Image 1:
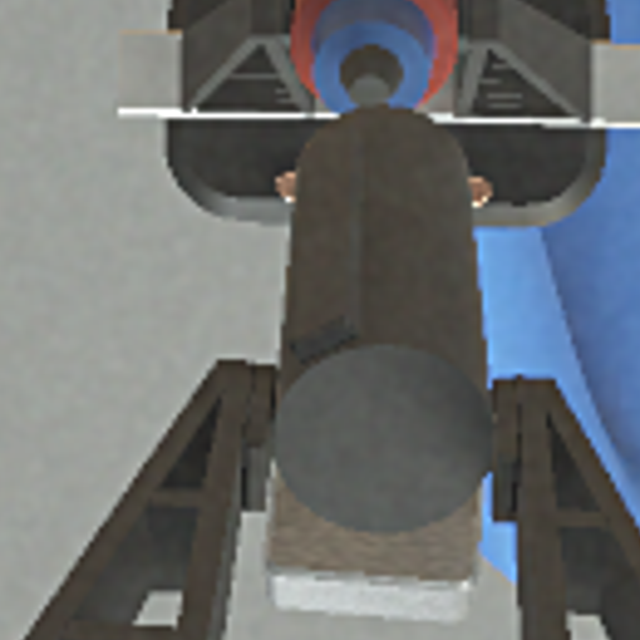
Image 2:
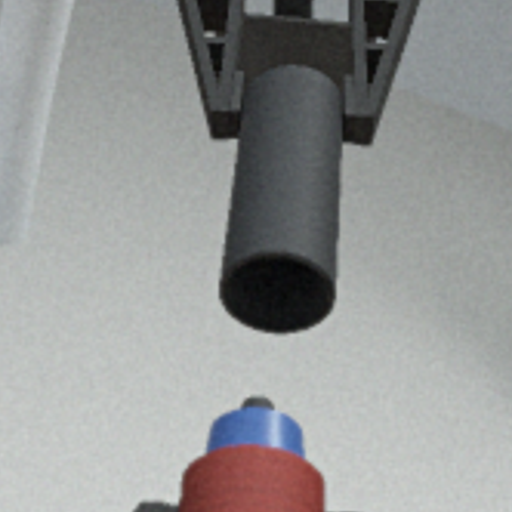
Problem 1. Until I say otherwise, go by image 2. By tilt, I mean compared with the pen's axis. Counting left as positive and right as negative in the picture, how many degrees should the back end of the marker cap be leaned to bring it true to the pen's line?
2°
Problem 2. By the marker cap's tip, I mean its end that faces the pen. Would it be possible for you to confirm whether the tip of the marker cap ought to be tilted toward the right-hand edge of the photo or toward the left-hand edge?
It ought to be tilted toward the right-hand edge.
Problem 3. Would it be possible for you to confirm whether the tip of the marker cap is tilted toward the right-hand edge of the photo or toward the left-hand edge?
It is tilted toward the left-hand edge.
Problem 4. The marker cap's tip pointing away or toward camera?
toward
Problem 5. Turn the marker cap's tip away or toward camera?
away
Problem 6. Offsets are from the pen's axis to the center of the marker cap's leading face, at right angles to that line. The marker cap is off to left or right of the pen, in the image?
Right
